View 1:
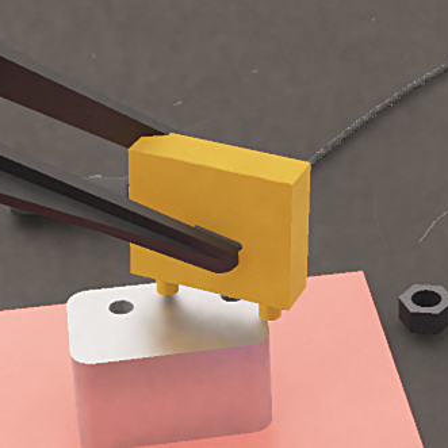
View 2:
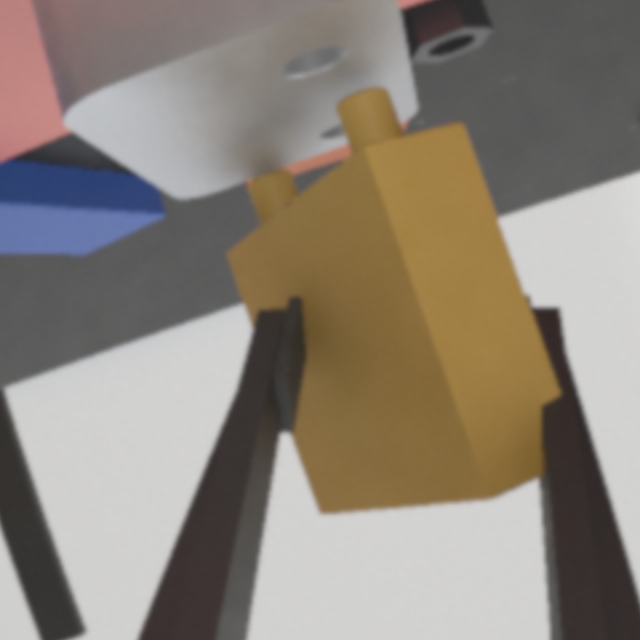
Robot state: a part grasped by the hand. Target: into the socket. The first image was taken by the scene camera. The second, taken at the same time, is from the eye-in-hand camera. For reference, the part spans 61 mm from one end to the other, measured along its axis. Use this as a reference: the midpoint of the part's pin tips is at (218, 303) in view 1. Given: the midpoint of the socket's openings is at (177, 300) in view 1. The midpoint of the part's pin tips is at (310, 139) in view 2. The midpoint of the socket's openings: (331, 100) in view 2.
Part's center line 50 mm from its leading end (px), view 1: (219, 183)
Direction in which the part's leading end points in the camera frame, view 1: [-0.05, 0.89, 0.45]
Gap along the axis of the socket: 1.1 mm
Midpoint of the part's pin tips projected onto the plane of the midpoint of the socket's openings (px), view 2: (308, 133)
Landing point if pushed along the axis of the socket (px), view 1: (218, 305)
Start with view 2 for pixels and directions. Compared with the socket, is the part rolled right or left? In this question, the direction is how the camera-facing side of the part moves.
Right
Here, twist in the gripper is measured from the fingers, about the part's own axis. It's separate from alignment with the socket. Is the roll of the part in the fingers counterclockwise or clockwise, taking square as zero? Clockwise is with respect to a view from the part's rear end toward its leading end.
Clockwise
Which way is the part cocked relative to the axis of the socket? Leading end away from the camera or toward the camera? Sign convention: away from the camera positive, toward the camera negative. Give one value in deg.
-3
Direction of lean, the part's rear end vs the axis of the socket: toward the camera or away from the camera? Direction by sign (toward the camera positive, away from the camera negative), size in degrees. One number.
-3
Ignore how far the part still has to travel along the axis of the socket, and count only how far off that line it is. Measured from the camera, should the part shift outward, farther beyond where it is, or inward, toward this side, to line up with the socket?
Inward
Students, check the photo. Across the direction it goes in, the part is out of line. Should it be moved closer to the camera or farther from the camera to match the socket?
Closer
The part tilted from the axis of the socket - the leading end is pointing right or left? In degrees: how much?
0°
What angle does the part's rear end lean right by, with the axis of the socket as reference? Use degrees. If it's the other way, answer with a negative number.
0
